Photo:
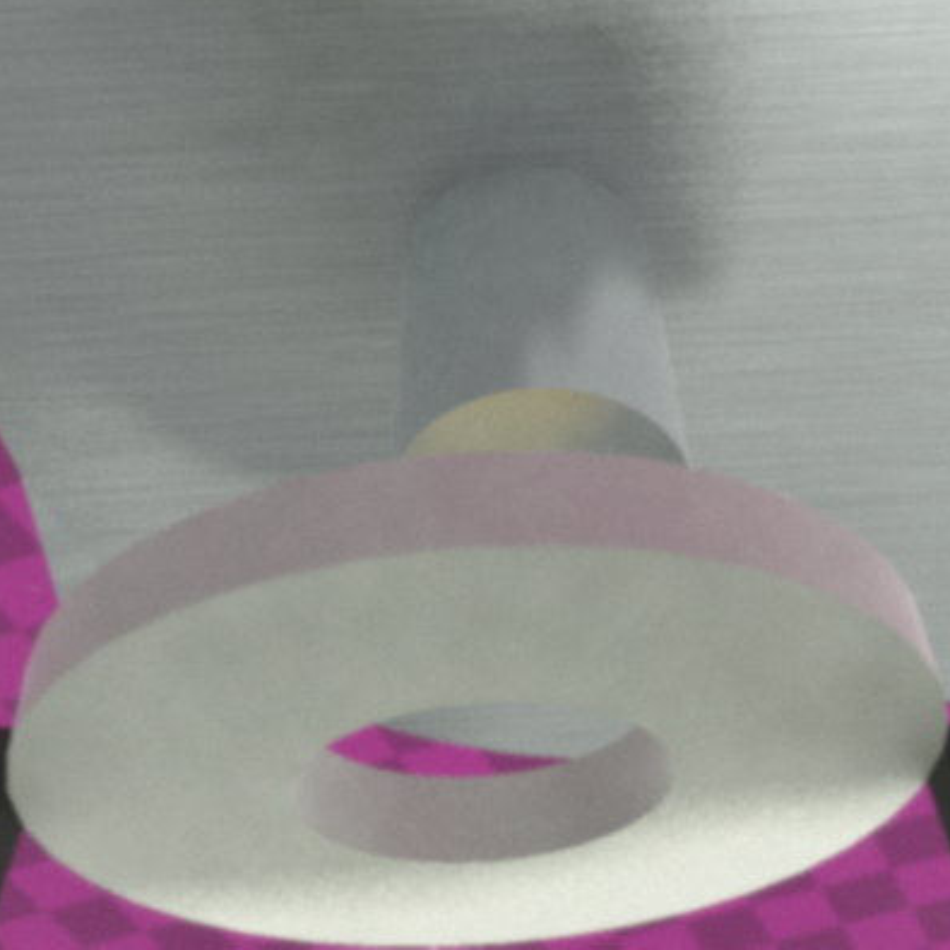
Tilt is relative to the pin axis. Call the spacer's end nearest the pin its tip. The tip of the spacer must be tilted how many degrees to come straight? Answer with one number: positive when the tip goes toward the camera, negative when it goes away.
-12°
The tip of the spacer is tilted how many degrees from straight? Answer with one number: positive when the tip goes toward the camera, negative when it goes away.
+12°
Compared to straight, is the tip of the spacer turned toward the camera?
Yes
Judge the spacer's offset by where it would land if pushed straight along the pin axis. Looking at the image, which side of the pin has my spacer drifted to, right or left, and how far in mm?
Left, 4.5 mm
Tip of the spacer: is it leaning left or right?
Left.
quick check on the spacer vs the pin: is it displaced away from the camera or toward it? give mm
away from the camera, 0.7 mm
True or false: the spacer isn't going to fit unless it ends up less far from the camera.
True
